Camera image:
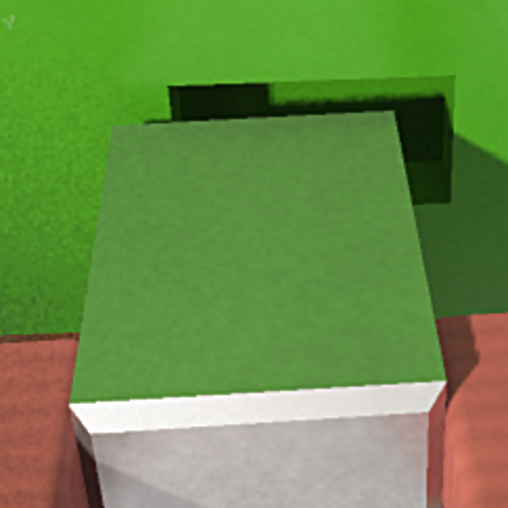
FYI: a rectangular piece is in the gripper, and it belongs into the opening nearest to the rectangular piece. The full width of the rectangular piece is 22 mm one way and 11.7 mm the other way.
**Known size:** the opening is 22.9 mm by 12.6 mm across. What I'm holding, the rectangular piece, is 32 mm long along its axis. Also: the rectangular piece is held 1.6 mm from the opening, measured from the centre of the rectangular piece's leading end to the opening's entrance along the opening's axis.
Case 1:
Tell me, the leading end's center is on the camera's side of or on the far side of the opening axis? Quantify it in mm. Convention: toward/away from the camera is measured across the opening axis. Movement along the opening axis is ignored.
far side, 1.3 mm
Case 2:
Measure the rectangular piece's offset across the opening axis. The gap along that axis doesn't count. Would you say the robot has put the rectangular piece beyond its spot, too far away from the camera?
Yes
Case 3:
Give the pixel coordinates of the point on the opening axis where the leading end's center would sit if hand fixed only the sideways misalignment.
(314, 157)
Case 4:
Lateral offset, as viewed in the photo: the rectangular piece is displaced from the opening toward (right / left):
Left
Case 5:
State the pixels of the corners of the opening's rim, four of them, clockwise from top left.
(167, 85), (455, 75), (450, 203), (181, 213)
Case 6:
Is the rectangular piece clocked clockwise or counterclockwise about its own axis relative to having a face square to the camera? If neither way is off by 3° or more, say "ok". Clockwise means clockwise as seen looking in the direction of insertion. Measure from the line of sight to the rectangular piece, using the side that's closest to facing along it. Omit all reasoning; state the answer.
ok
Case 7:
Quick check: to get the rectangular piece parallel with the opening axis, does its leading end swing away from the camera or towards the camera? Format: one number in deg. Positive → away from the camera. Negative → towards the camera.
0
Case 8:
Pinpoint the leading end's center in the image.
(257, 170)
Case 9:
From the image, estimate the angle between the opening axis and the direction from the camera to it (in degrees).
33°
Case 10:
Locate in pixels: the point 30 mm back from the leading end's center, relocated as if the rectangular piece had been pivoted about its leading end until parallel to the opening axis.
(248, 446)
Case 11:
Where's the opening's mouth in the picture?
(314, 146)
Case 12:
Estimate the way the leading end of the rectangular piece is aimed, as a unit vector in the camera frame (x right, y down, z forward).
[-0.06, -0.54, 0.84]
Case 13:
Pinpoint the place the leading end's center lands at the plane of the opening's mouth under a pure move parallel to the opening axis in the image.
(257, 160)
